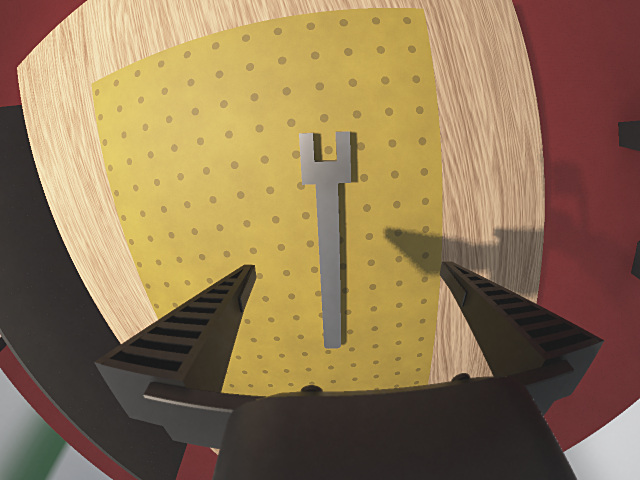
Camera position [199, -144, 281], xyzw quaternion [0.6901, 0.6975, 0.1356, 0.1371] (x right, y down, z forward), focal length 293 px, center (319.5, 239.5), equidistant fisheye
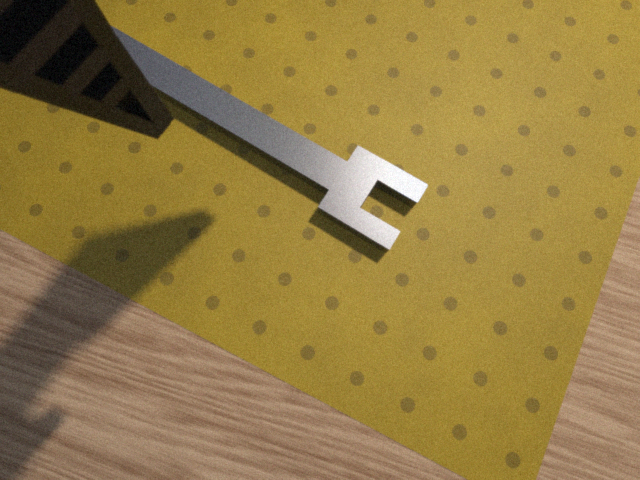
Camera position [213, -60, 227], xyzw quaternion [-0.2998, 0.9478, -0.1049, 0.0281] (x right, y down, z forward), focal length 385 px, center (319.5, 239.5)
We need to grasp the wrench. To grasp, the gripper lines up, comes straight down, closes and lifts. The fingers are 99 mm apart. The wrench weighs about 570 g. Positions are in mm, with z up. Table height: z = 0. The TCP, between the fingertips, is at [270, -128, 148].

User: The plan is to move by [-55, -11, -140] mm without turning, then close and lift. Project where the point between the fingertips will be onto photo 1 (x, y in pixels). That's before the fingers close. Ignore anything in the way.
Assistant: [326, 144]

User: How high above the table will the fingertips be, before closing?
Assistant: 8 mm

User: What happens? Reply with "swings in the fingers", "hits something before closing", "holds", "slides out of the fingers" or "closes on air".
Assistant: swings in the fingers

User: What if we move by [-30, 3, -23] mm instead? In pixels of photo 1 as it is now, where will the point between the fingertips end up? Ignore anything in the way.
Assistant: [354, 203]

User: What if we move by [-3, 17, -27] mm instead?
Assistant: [375, 244]

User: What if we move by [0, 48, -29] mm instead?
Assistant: [421, 249]

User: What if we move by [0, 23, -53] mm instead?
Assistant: [376, 234]

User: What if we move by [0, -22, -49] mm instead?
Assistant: [311, 235]

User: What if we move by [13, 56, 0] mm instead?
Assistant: [446, 289]

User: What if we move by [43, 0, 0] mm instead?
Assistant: [346, 334]

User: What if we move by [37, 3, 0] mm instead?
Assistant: [351, 326]
